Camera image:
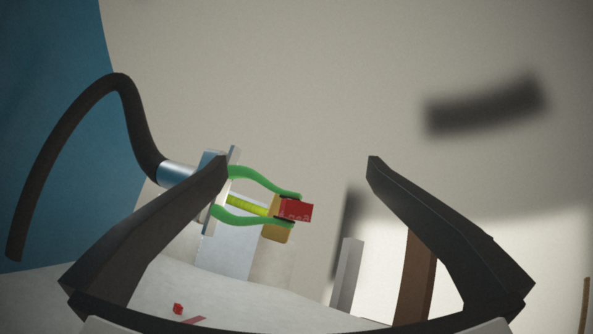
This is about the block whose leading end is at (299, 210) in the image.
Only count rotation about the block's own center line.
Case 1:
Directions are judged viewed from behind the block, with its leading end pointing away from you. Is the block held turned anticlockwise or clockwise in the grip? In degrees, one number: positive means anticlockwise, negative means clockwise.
-5
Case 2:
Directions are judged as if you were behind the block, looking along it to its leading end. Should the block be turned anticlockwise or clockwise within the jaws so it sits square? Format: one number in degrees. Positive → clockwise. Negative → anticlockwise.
-5
